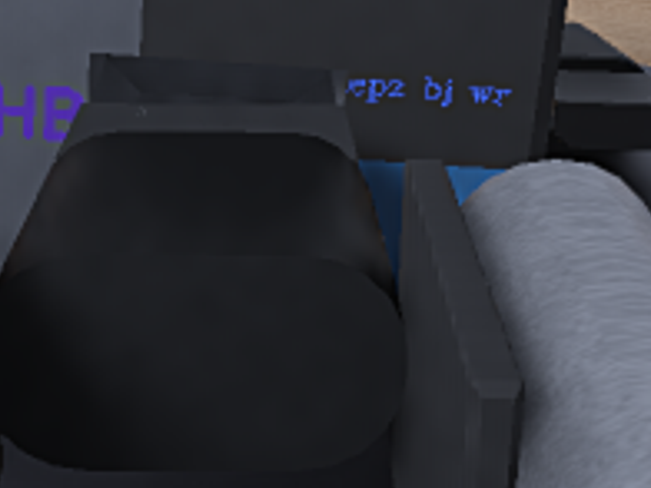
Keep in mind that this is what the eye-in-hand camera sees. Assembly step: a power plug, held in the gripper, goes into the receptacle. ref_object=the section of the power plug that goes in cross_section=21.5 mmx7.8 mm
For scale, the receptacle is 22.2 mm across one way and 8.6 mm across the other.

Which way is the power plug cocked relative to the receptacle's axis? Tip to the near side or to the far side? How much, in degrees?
far side, 3°

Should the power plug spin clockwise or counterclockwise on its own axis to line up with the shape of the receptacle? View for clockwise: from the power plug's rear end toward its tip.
clockwise

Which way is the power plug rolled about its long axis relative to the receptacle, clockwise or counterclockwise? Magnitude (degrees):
counterclockwise, 4°

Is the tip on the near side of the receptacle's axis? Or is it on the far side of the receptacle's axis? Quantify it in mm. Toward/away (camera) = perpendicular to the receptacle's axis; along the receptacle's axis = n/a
far side, 1.4 mm

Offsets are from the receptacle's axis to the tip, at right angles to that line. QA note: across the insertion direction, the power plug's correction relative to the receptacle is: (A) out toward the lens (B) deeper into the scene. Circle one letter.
A

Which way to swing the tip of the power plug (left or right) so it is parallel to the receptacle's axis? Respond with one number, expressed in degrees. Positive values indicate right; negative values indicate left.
0

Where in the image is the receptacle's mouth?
[215, 108]

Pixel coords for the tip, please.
[212, 149]

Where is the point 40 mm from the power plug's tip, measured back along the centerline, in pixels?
[193, 348]

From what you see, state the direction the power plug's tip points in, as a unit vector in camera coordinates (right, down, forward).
[-0.01, -0.25, 0.97]

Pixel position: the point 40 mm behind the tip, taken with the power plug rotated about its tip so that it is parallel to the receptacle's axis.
[196, 388]

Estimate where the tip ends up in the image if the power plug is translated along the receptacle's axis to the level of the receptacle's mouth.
[214, 124]
